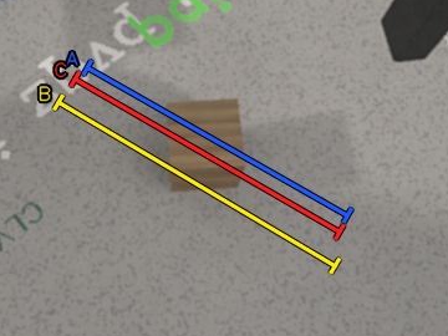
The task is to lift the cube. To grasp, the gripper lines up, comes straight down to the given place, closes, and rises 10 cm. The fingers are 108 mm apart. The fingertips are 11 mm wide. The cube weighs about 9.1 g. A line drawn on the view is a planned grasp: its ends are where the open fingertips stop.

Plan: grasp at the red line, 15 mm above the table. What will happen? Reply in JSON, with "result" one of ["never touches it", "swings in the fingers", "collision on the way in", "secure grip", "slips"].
{"result": "secure grip"}
